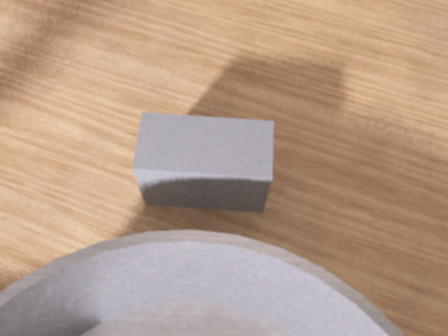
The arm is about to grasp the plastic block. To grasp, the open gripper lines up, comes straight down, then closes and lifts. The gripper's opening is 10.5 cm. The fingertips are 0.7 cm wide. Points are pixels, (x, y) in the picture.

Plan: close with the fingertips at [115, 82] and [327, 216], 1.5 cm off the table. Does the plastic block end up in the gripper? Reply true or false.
false
